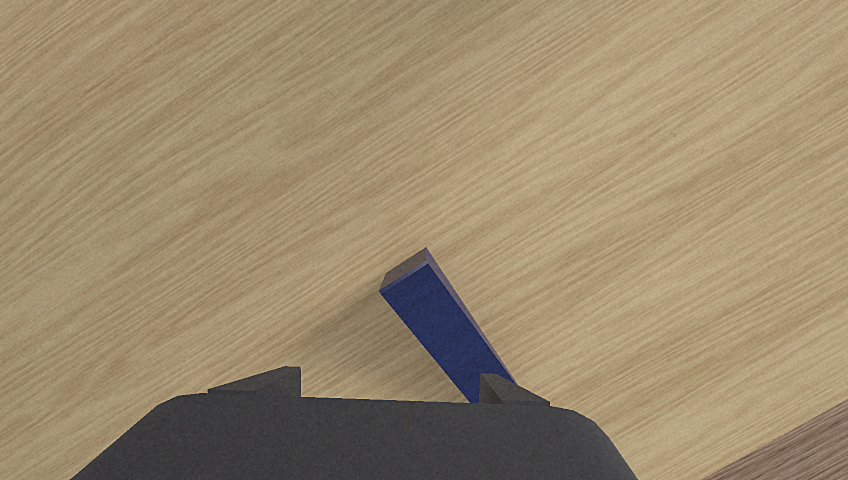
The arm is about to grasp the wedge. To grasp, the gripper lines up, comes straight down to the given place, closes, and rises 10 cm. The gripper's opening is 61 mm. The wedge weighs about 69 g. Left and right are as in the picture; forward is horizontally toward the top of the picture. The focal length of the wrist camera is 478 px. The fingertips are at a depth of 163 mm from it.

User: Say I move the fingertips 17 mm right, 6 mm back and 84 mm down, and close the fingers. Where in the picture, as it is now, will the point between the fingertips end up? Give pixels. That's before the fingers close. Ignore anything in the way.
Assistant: (435, 326)

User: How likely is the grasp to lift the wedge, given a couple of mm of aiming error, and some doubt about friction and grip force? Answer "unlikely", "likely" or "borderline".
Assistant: unlikely

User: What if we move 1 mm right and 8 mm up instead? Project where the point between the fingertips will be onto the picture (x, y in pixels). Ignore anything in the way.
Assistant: (390, 397)

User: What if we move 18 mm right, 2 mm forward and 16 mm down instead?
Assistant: (441, 361)

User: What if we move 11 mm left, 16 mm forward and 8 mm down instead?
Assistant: (360, 334)

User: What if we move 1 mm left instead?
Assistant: (385, 386)

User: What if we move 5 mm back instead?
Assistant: (390, 399)

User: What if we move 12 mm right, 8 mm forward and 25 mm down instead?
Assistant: (425, 338)

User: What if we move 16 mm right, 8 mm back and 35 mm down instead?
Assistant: (435, 367)
